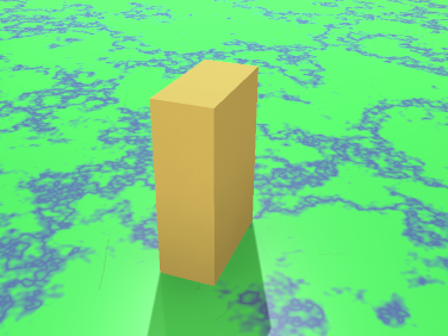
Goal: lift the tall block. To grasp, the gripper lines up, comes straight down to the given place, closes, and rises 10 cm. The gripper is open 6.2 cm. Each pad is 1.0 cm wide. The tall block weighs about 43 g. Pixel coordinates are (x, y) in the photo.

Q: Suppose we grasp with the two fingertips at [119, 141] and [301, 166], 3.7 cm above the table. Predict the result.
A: It's held firmly, and lifts cleanly.
